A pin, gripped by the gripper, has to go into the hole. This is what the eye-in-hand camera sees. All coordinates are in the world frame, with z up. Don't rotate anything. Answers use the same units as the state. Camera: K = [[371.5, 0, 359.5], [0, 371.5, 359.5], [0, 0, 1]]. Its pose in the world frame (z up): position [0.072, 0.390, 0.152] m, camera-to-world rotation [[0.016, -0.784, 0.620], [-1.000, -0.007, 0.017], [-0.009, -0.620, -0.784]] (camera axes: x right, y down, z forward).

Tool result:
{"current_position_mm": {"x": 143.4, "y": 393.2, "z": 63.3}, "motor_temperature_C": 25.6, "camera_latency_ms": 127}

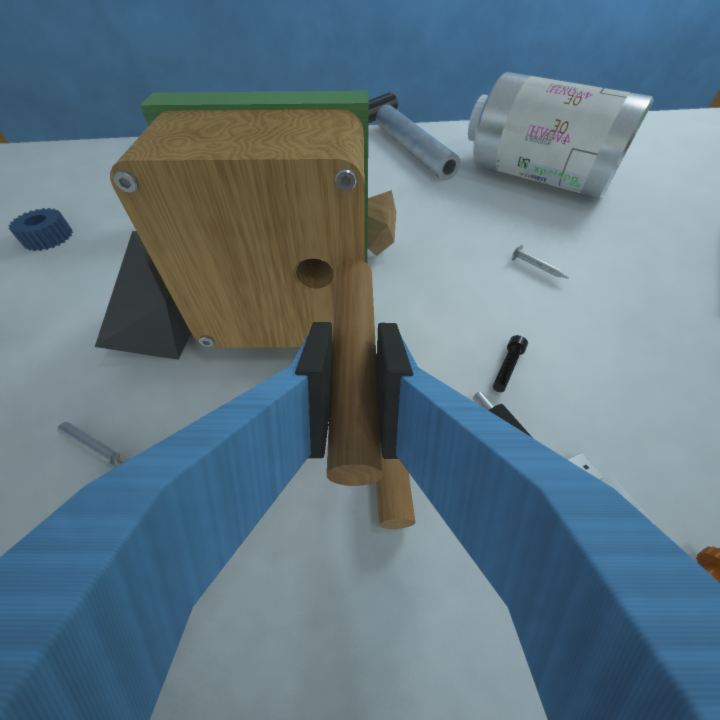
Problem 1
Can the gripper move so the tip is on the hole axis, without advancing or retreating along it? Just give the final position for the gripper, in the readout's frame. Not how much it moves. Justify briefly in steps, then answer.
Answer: Now at {"x": 143.4, "y": 393.2, "z": 63.3}
Move by {"x": -0.2, "y": 14.6, "z": -0.8}
x: 143.4 - 0.2 = 143.2
y: 393.2 + 14.6 = 407.8
z: 63.3 - 0.8 = 62.5
Answer: {"x": 143.2, "y": 407.8, "z": 62.5}
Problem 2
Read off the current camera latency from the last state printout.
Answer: 127 ms
